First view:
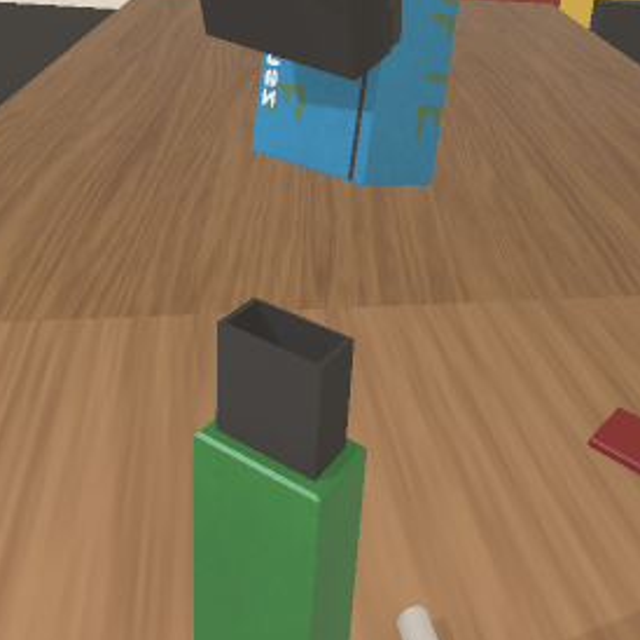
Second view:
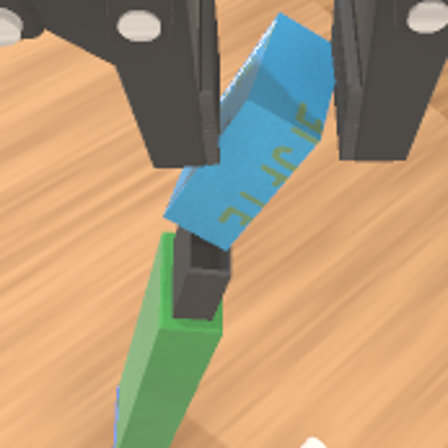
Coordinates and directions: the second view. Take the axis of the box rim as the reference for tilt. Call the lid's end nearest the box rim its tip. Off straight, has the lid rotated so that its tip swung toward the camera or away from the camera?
Toward the camera
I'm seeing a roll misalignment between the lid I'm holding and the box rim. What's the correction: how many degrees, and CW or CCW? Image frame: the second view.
17.7° CCW
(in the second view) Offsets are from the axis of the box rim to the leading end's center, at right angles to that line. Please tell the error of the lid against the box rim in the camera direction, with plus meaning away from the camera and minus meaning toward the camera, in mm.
-11.9 mm
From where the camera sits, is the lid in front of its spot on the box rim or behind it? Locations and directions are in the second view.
in front
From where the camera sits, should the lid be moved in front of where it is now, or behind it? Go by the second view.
behind
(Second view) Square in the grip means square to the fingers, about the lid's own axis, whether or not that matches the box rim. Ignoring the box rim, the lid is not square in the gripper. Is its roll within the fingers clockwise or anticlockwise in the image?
Clockwise
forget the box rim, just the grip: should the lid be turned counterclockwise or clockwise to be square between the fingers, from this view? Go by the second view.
counterclockwise
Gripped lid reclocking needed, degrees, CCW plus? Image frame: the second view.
+15.6°
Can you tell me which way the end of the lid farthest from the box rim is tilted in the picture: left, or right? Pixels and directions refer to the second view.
Right
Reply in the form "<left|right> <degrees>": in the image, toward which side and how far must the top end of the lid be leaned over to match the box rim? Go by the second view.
left 12.8
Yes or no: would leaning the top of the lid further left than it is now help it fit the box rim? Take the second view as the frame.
yes
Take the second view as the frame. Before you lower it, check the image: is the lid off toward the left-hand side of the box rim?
Yes
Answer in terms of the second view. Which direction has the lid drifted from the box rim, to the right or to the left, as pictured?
It has drifted to the left.
